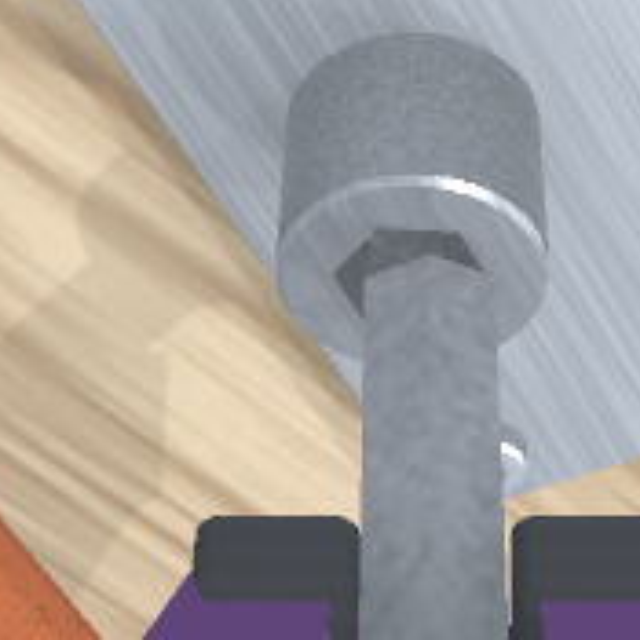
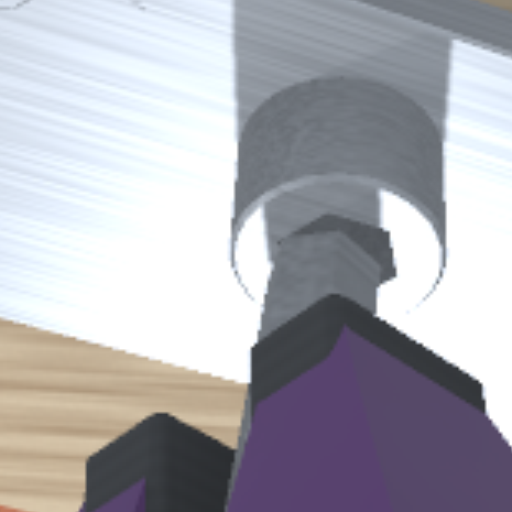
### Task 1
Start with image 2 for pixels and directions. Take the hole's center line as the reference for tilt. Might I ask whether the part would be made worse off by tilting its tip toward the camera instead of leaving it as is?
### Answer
No

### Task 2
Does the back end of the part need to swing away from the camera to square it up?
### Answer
Yes

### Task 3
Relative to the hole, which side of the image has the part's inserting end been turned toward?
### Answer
Right

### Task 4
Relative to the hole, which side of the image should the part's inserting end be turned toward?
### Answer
Left

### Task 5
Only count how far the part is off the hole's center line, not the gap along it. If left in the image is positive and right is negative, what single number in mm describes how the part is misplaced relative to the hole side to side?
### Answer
+0.9 mm
